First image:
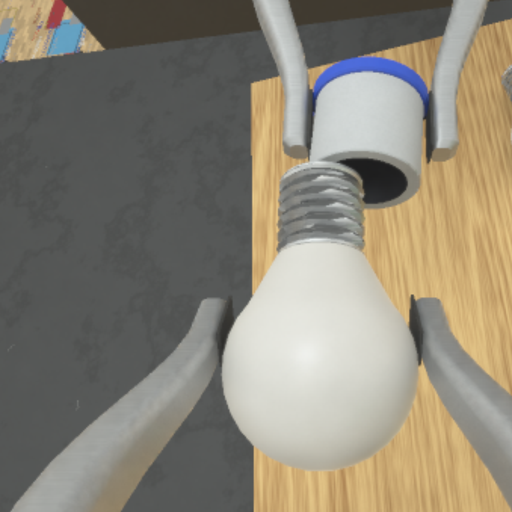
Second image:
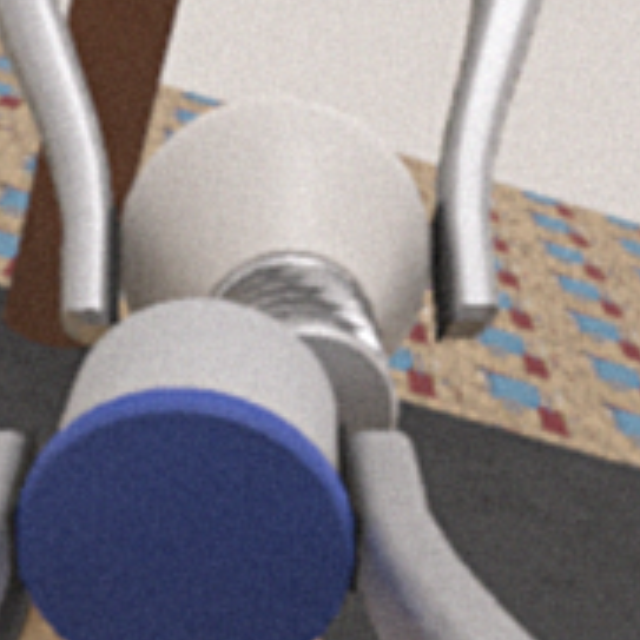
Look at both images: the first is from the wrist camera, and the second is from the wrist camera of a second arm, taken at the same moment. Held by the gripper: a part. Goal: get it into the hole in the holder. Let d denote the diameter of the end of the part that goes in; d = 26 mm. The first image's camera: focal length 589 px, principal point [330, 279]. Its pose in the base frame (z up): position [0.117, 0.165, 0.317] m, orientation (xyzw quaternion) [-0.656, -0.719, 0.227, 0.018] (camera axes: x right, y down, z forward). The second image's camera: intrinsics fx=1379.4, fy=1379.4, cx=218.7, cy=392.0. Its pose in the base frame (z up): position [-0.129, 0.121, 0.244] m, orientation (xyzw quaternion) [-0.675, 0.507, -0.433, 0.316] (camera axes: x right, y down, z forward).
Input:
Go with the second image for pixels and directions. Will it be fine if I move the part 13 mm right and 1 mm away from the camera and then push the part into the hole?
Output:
Not yet. That move goes the wrong way. Swing the part's tail end 5° right, pivoting on its leading end. Shift the part 13 mm left and 1 mm away from the camera. Then push it straight in.

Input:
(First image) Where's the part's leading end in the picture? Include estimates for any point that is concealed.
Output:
[321, 182]

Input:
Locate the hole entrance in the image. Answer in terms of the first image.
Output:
[363, 182]

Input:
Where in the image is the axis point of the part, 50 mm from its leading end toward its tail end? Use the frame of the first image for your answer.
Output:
[320, 343]

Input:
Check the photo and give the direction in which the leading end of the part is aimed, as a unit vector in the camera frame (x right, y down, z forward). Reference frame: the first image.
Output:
[0.00, -0.93, 0.37]

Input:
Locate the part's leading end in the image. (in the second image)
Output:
[302, 416]

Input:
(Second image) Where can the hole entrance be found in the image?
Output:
[203, 419]

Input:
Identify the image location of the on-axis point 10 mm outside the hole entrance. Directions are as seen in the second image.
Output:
[209, 384]

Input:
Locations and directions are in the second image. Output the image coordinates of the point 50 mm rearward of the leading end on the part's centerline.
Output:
[276, 272]

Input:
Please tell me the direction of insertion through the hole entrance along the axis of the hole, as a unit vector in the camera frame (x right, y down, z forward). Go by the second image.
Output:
[-0.06, 0.45, -0.89]

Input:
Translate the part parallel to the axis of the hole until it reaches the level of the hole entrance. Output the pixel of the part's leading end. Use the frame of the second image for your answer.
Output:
[302, 420]

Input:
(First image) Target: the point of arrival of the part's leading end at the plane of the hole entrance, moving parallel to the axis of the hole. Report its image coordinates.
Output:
[321, 179]

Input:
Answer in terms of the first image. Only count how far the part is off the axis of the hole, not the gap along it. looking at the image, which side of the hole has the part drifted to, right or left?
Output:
left

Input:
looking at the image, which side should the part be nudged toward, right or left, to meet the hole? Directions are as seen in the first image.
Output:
right
